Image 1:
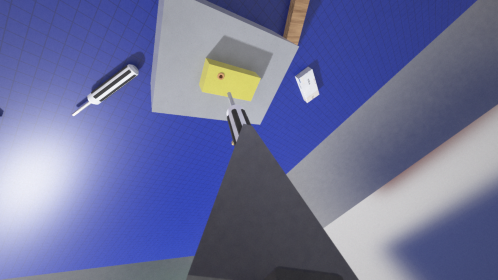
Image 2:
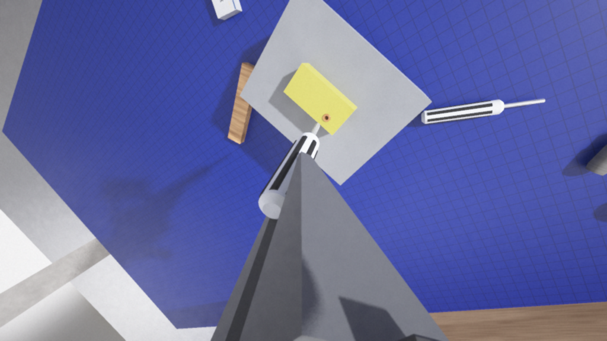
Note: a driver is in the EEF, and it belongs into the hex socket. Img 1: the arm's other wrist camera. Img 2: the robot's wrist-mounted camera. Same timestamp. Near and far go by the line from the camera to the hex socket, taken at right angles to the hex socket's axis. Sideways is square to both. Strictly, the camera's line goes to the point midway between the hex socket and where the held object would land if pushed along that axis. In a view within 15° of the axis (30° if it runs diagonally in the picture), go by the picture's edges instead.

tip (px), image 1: [229, 93]
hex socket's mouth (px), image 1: [221, 76]
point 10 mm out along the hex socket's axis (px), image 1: [223, 80]
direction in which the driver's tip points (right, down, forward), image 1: [-0.24, -0.63, 0.74]
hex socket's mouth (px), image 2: [326, 118]
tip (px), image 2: [317, 125]
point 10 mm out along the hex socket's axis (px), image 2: [323, 120]
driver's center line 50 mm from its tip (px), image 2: [303, 152]
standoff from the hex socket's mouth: 33.0 mm
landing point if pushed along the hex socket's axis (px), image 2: [328, 116]
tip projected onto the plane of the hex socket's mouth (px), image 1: [219, 78]

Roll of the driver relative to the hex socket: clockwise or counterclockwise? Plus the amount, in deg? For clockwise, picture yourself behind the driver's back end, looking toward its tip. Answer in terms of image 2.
Can't tell exactly from this view: somewhere between 31.0° clockwise and 24.0° counterclockwise. I'd look again from closer, or from another side.

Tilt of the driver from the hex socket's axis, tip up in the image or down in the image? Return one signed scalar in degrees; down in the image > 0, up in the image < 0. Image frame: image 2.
-6.0

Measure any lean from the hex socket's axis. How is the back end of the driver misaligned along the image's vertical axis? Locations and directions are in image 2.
Tilted down

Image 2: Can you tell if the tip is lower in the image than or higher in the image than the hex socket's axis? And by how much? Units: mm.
higher, 1.3 mm
